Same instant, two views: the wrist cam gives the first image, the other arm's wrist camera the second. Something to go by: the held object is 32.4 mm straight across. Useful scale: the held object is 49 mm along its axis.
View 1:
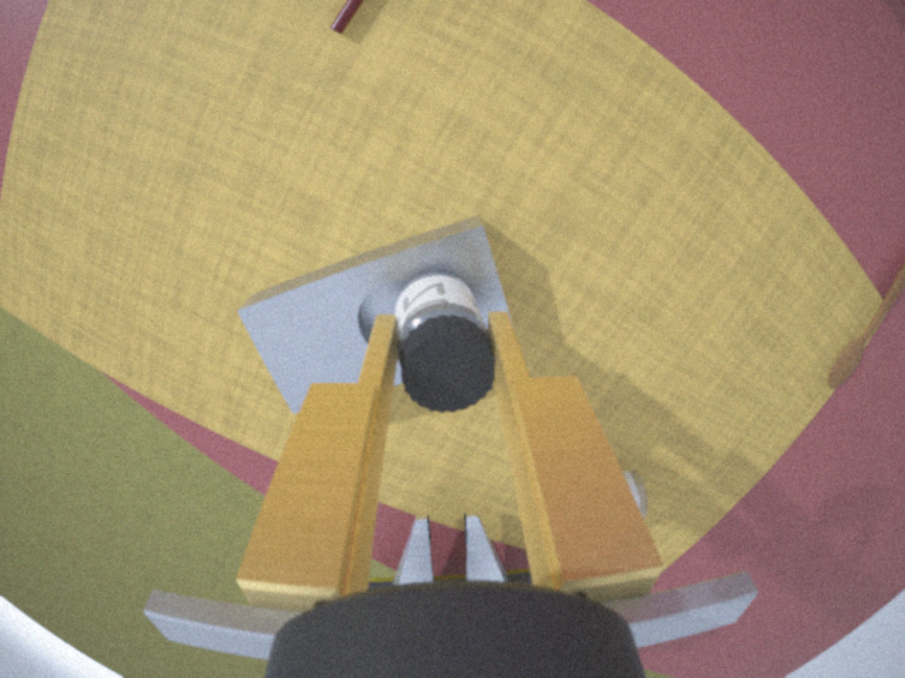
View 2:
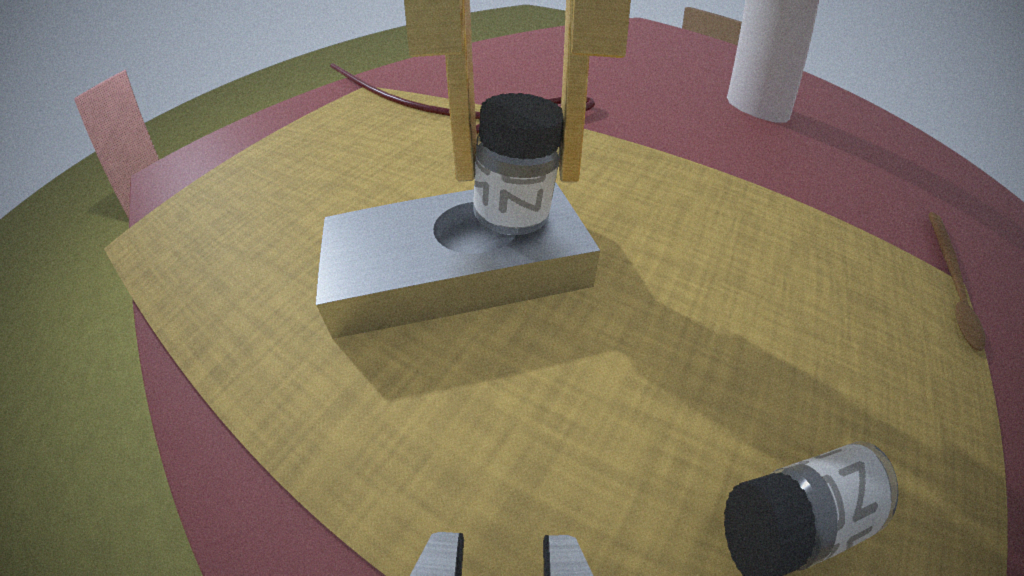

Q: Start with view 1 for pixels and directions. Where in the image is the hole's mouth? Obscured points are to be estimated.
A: x=400, y=321
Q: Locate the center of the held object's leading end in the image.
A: x=434, y=307
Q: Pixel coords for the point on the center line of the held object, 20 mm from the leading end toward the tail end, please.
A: x=440, y=330
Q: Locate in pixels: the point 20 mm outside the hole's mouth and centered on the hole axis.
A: x=396, y=343
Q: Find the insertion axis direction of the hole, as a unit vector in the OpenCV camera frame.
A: [-0.03, -0.45, 0.89]
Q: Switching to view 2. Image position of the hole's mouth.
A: x=476, y=225
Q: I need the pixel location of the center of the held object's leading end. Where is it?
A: x=511, y=213
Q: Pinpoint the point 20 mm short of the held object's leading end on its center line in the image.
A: x=515, y=174
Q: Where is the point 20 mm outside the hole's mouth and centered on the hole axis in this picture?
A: x=473, y=185
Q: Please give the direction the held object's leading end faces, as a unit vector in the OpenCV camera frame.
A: [-0.09, 0.65, 0.75]
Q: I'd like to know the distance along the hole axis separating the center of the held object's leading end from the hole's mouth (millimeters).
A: 1.8
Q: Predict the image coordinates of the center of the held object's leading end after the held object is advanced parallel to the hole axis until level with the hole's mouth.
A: x=511, y=216
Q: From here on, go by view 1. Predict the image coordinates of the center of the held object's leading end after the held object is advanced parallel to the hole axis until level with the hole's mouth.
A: x=434, y=305
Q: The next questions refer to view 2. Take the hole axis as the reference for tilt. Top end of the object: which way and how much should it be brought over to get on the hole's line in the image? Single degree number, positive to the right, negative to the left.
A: -5°
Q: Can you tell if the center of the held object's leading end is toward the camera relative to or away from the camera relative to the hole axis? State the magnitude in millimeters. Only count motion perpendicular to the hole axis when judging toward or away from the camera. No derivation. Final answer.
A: 5.5 mm away
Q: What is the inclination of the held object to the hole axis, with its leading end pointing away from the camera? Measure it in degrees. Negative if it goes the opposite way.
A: 4
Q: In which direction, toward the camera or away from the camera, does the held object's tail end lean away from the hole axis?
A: Toward
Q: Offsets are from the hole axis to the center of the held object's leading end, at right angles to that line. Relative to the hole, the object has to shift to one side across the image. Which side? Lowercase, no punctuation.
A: left
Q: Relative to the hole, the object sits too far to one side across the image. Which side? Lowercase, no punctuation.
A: right
